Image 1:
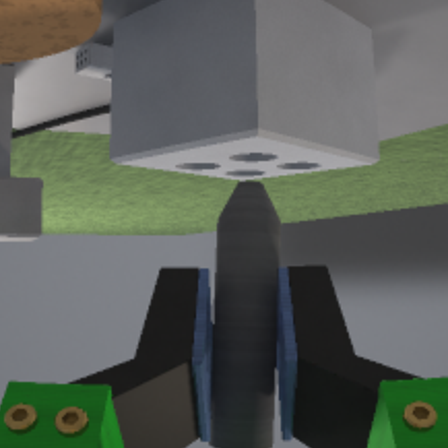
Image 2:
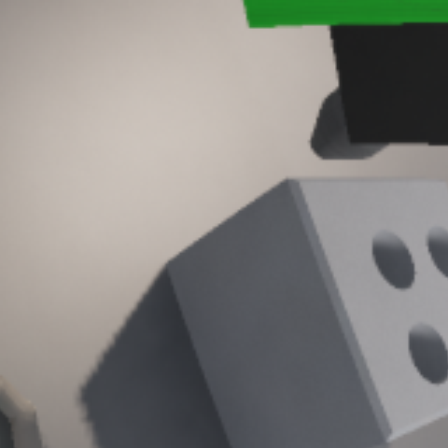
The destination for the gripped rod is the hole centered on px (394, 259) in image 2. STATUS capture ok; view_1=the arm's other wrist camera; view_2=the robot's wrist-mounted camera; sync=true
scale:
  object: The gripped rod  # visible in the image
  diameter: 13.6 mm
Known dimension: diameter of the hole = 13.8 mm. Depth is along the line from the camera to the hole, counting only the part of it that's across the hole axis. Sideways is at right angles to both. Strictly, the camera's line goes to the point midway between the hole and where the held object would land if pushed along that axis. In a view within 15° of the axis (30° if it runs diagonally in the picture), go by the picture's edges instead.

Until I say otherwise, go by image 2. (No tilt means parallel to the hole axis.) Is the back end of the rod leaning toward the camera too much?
Yes
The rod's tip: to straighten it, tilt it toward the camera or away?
Toward, by 5°.
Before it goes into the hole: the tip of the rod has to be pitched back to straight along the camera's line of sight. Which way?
Toward the lens
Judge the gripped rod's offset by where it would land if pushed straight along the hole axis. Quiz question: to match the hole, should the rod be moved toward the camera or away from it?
Away from it
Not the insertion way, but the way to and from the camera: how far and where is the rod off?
19.0 mm too close to the camera
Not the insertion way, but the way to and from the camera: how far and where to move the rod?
19.0 mm farther from the camera
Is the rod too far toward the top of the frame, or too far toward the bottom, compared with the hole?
Too far toward the top
